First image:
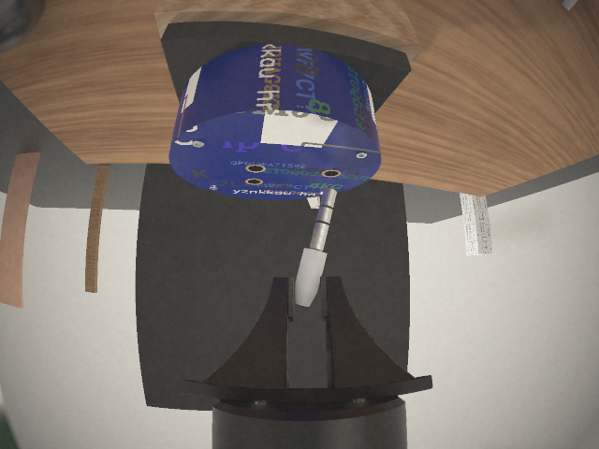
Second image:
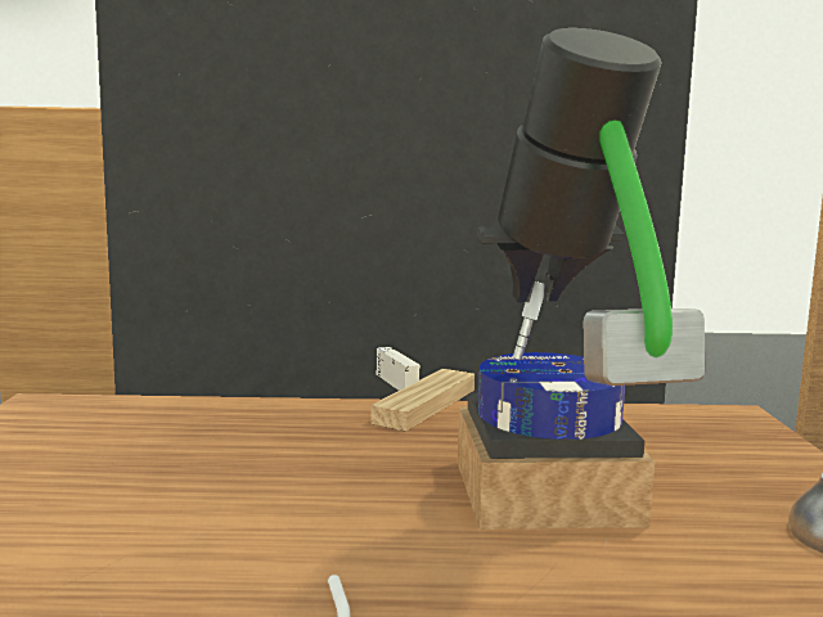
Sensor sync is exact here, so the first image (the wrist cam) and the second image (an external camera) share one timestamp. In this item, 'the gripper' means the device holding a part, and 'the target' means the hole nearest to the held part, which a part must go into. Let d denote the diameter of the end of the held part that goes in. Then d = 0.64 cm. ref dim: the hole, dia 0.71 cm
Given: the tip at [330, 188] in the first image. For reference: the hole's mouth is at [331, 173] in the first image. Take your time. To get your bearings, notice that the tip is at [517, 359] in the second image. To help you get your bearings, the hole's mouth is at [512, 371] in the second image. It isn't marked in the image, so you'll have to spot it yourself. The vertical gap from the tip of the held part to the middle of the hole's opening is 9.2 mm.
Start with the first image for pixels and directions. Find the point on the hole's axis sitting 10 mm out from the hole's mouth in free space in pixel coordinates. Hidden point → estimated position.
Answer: [332, 192]
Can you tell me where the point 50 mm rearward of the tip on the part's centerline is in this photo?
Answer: [304, 294]
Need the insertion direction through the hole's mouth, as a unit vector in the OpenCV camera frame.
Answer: [-0.01, -0.98, 0.18]
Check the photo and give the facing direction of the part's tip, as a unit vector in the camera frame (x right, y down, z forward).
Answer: [0.25, -0.95, 0.16]
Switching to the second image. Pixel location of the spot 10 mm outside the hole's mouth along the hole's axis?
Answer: [513, 357]
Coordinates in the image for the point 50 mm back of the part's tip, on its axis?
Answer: [537, 289]
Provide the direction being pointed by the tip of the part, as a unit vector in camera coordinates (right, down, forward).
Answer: [-0.26, 0.96, 0.10]
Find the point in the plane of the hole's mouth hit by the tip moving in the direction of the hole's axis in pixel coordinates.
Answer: [516, 372]
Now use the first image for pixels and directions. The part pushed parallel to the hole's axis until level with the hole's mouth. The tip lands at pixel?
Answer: [329, 170]
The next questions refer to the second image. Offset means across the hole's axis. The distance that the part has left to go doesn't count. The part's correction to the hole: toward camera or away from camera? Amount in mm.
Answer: Away from camera, 3.0 mm.
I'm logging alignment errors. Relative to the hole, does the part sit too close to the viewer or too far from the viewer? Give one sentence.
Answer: It sits too close to the viewer.
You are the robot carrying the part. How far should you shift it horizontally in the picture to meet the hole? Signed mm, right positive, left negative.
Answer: -2.5 mm
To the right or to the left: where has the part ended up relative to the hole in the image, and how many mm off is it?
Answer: To the right, 2.5 mm
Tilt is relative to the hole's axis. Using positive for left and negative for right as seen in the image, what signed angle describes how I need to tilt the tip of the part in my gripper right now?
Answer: -13°
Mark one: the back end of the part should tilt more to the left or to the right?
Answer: left
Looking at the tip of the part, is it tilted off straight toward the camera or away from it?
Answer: Toward
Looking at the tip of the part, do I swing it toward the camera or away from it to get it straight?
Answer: Away
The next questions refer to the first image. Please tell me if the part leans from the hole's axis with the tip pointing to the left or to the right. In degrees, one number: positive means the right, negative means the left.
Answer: +15
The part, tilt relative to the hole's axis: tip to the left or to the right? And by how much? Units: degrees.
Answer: right, 15°
